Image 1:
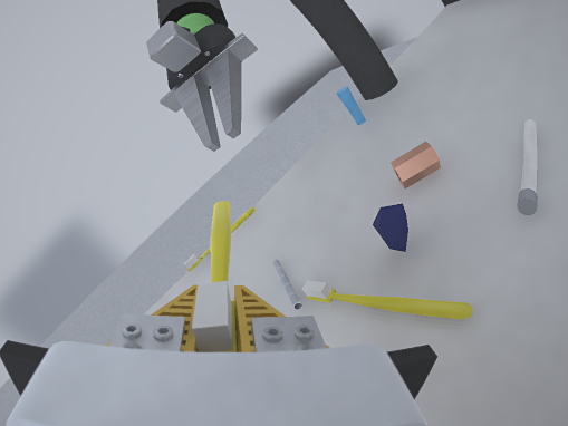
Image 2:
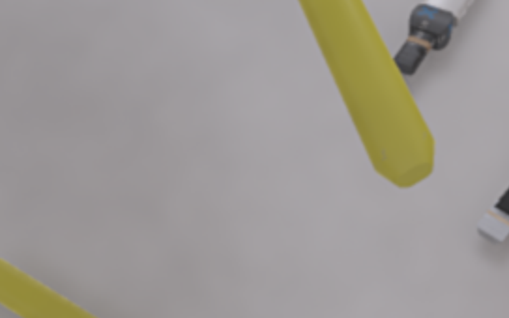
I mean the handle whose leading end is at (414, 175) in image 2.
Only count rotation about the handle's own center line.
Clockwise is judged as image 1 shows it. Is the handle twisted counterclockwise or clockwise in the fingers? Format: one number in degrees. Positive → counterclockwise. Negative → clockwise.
+9.9
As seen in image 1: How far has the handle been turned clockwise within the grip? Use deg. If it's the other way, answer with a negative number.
-9.9
